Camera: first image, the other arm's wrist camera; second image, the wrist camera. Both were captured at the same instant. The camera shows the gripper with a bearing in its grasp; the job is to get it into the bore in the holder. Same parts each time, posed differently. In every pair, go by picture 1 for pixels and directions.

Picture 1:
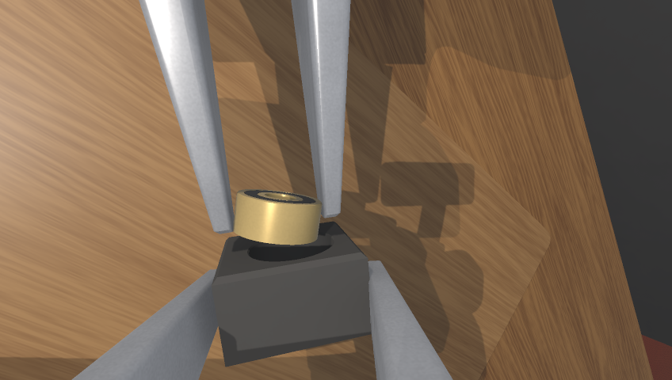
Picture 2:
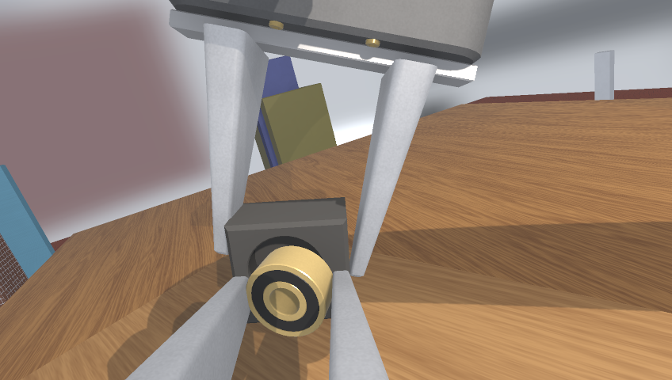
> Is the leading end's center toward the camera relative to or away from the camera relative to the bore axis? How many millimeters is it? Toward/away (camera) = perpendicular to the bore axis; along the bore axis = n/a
Away, 1 mm
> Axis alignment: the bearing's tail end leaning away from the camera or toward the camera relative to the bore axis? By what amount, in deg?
Away, 2°
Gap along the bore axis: 5 mm

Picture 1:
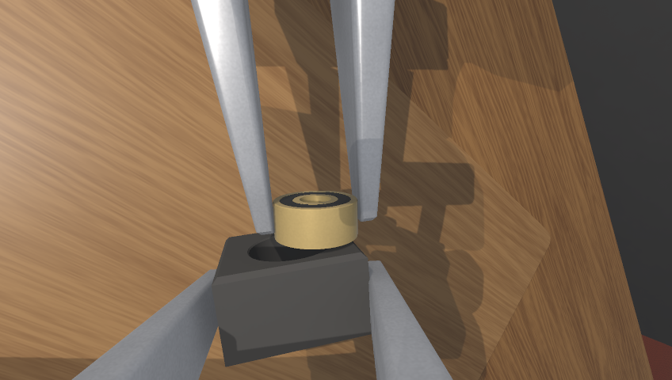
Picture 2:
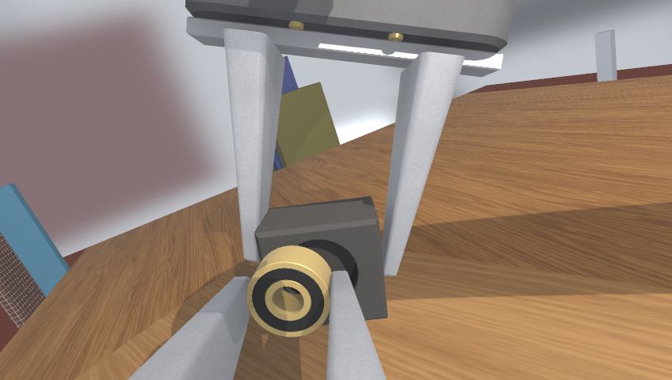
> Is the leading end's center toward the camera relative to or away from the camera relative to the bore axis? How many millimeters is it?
0 mm
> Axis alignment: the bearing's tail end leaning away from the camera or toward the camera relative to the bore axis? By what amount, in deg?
Toward, 2°
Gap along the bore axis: 2 mm

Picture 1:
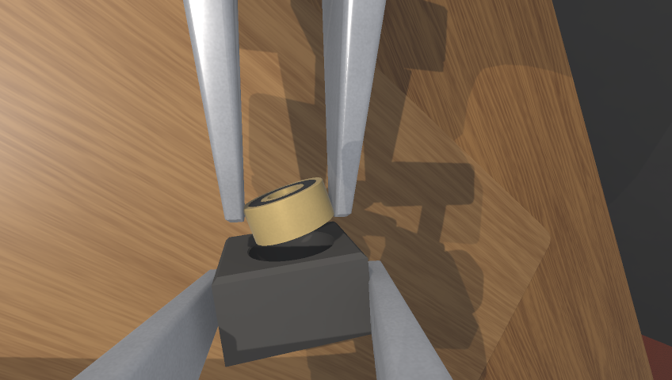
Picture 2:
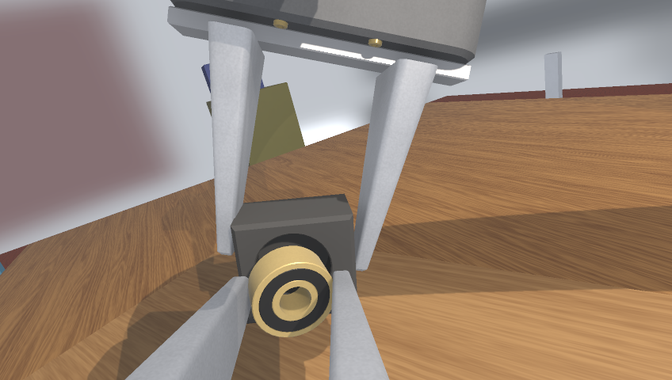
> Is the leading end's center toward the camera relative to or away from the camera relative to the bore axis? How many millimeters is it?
Away, 1 mm
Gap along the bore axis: 6 mm

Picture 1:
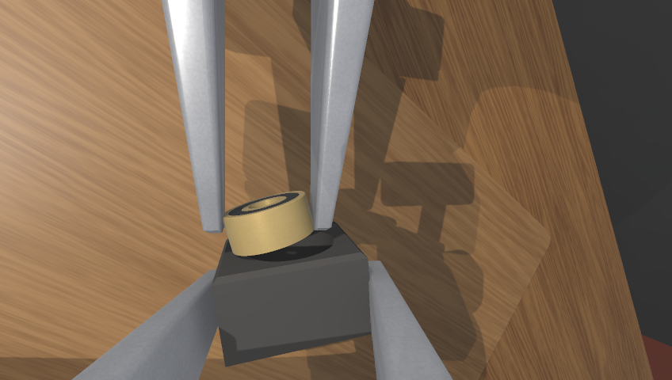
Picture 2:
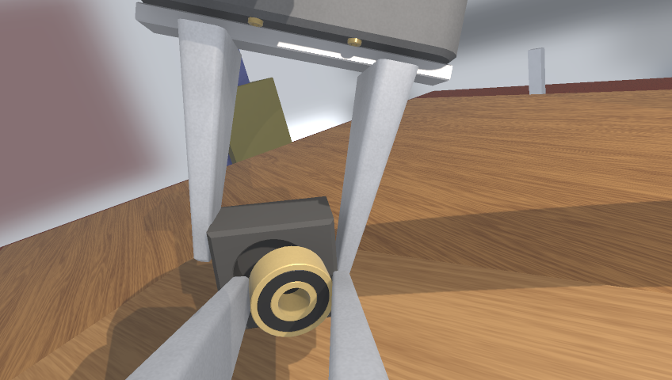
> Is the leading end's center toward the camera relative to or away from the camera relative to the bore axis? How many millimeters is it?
Away, 1 mm
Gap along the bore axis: 3 mm

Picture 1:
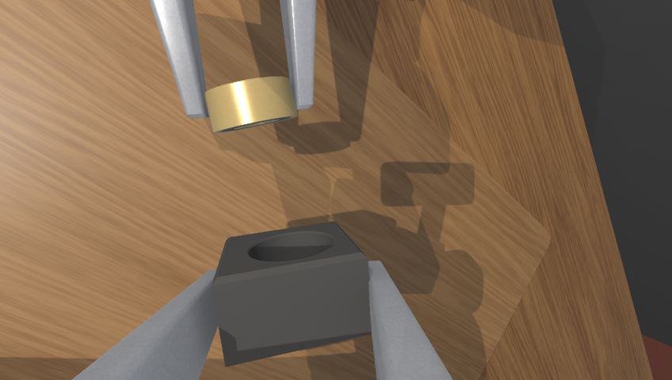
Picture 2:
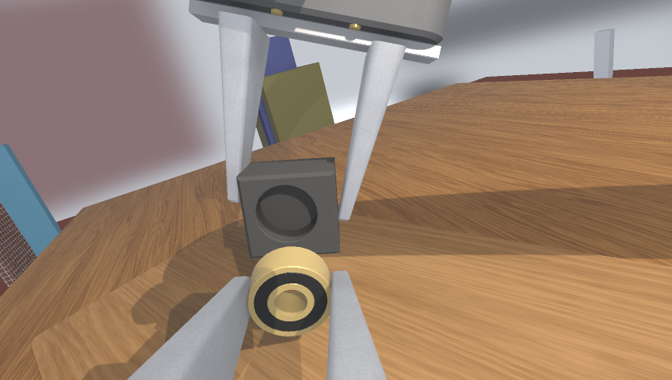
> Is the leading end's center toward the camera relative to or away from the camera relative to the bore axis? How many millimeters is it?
Away, 8 mm
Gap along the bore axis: 42 mm

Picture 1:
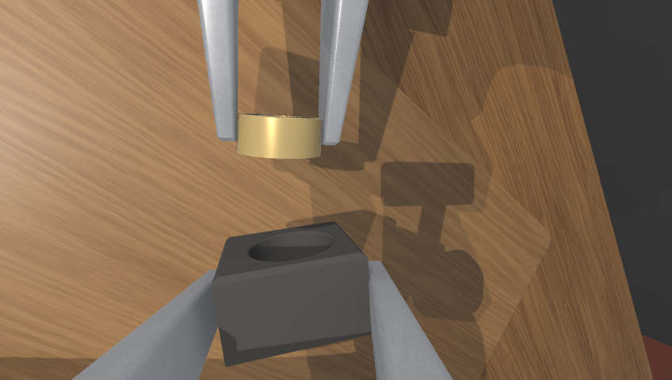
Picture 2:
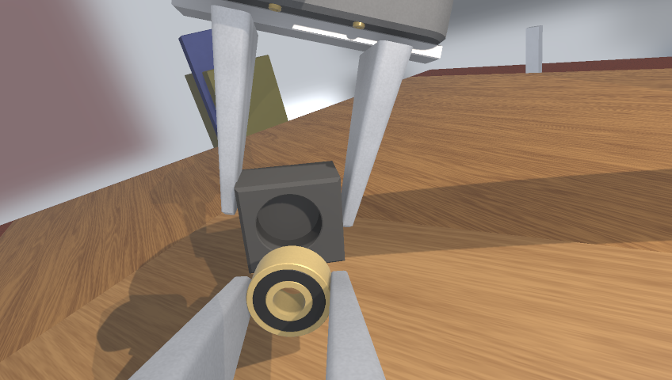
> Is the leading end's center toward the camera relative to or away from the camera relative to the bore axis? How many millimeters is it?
Away, 7 mm
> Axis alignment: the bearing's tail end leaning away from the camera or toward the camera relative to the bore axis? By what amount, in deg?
Toward, 4°
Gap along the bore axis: 32 mm
